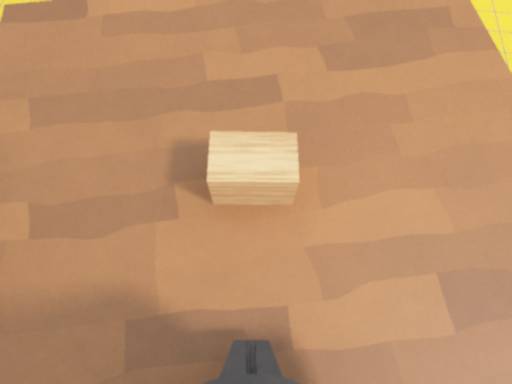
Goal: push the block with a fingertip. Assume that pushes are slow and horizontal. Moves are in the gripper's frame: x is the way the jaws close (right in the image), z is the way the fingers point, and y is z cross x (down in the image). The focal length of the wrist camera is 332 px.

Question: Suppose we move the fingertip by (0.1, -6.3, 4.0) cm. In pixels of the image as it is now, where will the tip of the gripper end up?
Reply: (252, 187)

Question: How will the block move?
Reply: It slides along with almost no turn.

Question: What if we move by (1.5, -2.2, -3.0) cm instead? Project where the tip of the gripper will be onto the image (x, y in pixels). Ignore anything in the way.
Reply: (295, 345)

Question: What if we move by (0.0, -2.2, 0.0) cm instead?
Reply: (251, 299)

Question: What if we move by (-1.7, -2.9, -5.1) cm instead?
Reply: (183, 369)
